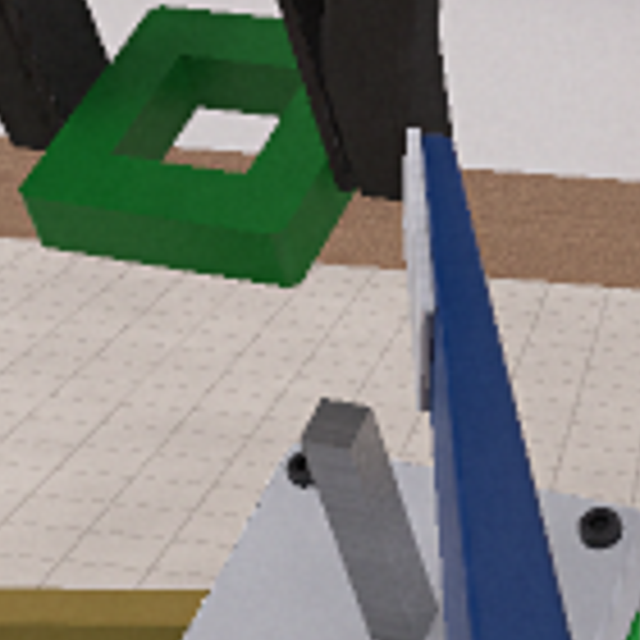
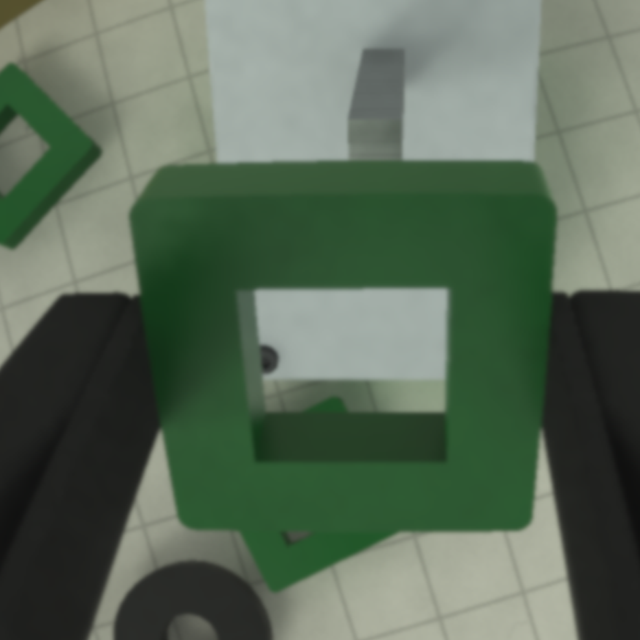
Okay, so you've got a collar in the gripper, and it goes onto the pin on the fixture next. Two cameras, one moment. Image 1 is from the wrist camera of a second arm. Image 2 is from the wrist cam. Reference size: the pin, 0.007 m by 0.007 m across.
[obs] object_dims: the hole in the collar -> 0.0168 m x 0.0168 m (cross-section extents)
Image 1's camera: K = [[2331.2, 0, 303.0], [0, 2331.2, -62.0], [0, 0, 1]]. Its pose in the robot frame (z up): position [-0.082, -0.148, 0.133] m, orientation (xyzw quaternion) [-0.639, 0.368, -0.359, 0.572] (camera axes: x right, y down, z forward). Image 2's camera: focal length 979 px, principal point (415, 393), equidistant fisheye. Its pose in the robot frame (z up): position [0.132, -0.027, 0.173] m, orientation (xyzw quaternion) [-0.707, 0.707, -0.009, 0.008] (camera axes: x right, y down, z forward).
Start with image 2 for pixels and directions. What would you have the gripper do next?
It's lined up and straight, so guide it straight on.
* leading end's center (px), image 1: (230, 165)
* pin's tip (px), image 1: (335, 423)
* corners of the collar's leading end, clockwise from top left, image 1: (170, 56), (419, 85), (299, 292), (35, 248)
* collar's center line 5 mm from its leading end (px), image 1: (218, 132)
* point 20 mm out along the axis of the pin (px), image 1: (296, 309)
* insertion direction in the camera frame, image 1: [0.24, 0.78, 0.57]
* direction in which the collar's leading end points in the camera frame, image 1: [0.23, 0.79, 0.57]
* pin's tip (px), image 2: (375, 145)
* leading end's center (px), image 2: (351, 333)
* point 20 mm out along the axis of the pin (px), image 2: (368, 203)
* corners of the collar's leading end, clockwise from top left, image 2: (151, 164), (545, 159), (523, 478), (194, 477)
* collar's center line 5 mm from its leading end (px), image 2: (348, 362)
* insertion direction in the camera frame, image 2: [0.00, -0.55, 0.84]
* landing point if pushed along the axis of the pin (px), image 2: (371, 160)
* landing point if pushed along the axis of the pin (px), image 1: (324, 436)
